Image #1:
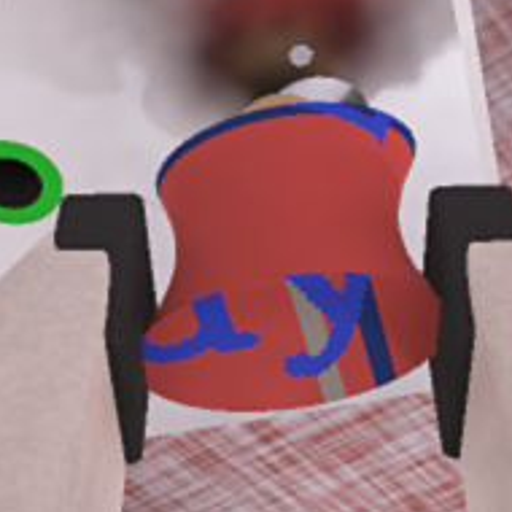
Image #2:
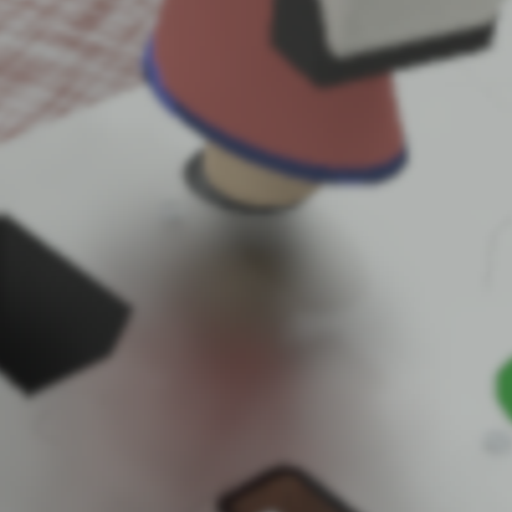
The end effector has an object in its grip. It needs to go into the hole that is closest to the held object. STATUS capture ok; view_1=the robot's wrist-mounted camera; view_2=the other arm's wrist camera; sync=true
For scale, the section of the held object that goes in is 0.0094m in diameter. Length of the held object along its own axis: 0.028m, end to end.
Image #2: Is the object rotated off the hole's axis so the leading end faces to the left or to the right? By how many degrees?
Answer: Right, 2 degrees
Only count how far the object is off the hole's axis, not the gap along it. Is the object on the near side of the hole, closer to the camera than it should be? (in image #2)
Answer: Yes
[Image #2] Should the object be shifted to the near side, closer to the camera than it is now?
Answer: No
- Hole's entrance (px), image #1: (318, 120)
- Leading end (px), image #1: (283, 133)
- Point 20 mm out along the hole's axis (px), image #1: (328, 262)
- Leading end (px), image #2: (267, 169)
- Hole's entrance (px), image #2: (248, 176)
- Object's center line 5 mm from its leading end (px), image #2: (271, 112)
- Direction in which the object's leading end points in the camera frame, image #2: [0.00, 0.74, 0.68]
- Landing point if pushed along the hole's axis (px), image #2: (264, 203)
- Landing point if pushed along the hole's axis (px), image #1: (282, 114)
